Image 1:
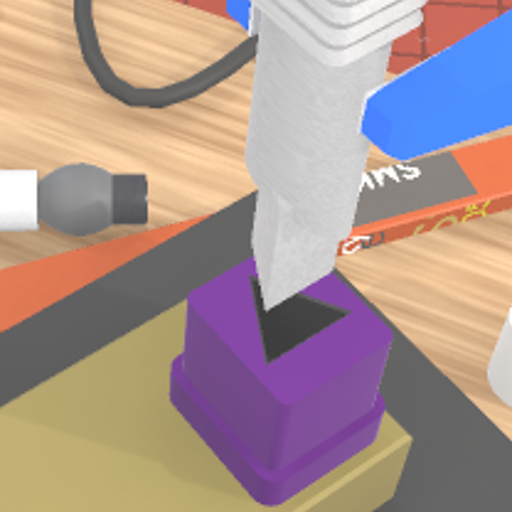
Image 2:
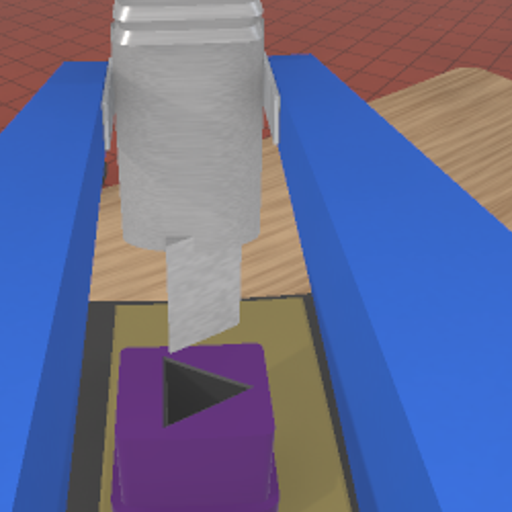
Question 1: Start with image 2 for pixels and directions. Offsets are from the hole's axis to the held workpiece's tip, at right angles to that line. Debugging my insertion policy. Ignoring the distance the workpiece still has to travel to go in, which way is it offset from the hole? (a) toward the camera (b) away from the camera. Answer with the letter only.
b

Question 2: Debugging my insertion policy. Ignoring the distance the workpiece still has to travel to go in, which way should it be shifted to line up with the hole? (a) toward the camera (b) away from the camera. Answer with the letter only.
a
